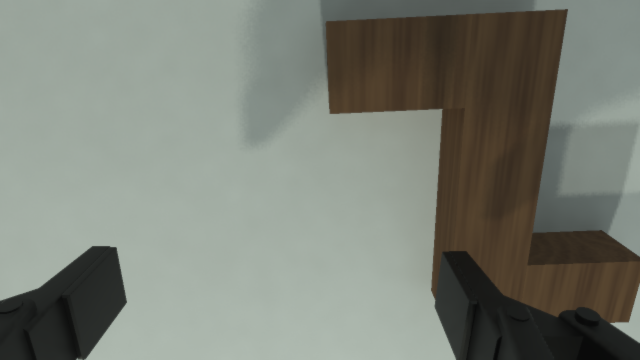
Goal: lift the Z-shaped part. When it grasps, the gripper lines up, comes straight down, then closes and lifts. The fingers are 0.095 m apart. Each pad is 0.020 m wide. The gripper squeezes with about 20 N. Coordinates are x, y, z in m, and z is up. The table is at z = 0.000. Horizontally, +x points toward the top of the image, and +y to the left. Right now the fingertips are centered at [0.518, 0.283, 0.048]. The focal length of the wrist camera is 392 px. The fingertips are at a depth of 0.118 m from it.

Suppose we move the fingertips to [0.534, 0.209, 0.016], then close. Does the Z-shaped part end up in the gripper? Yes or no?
Yes

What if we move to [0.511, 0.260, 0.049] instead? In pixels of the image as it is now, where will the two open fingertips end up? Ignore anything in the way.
[202, 295] and [513, 300]

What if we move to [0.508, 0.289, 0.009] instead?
[159, 238] and [394, 242]

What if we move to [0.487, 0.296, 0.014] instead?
[144, 290] and [376, 293]

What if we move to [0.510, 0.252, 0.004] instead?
[253, 229] and [482, 232]
